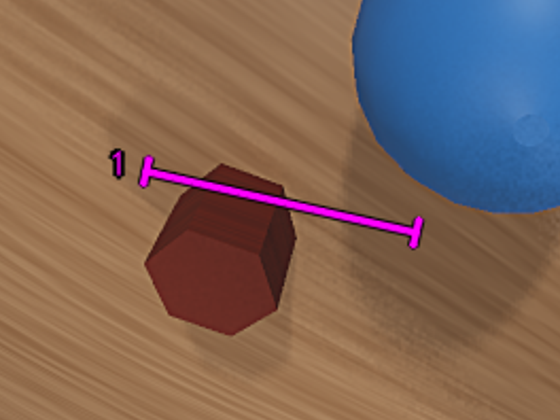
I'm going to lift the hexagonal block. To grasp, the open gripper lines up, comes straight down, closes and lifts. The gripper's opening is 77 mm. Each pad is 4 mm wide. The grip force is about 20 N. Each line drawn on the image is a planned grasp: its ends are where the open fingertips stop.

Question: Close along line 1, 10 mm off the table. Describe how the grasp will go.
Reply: A finger catches its edge, and pushes it aside.
